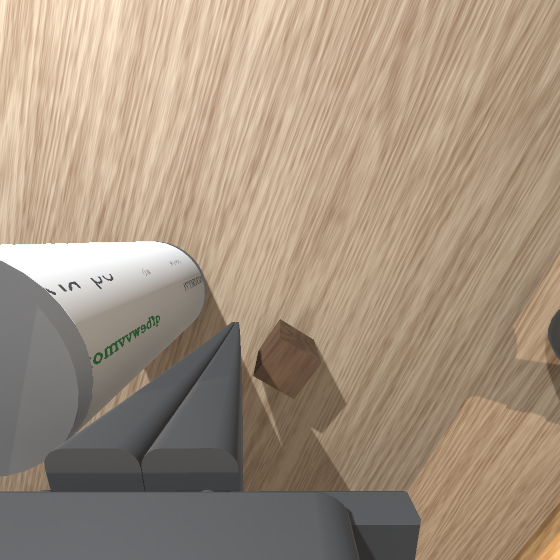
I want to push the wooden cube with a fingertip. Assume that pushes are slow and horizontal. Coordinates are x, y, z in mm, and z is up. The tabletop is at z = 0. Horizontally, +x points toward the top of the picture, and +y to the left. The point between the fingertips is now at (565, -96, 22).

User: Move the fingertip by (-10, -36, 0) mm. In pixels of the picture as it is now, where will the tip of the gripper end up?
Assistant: (286, 345)

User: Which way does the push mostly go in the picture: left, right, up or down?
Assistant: right

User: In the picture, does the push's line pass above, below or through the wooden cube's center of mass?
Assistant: Above it

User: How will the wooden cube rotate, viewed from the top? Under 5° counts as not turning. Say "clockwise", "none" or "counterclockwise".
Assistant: clockwise

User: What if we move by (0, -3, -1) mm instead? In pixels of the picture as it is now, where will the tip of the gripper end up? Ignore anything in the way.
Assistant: (241, 331)

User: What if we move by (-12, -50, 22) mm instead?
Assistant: (309, 365)
